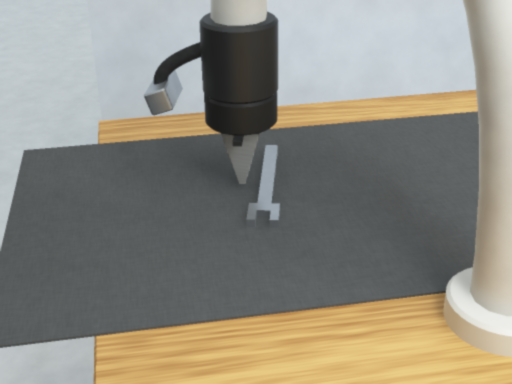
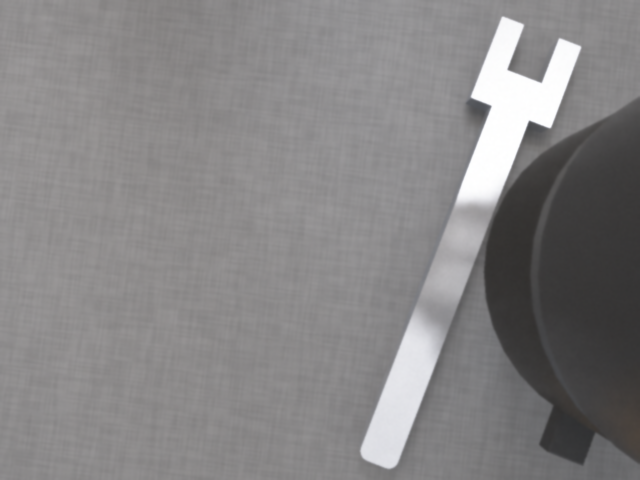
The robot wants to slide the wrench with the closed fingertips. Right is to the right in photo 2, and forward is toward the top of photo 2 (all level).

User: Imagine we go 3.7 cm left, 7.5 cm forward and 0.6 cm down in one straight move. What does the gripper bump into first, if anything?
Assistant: The wrench
